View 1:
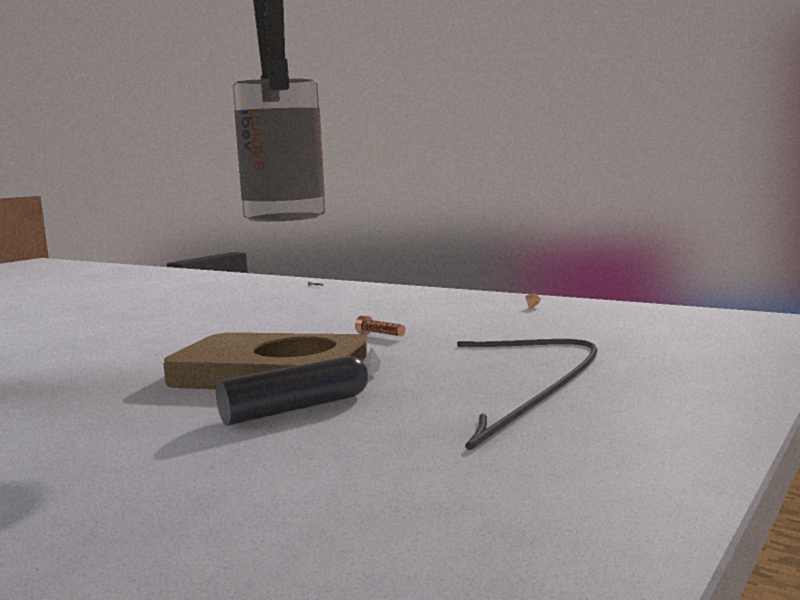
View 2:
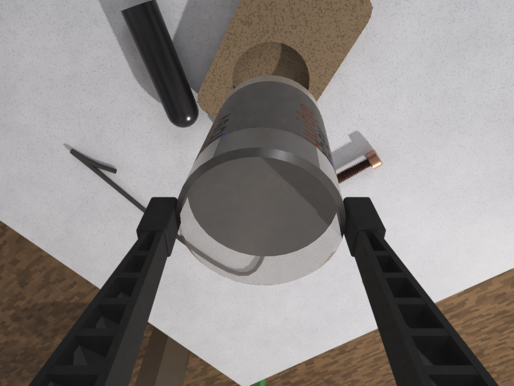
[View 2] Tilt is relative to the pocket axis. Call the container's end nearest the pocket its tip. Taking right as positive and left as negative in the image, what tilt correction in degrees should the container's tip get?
-2.5°
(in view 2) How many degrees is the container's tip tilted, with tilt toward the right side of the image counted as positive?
2.5°
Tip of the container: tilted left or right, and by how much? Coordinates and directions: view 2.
Right by 2.5°
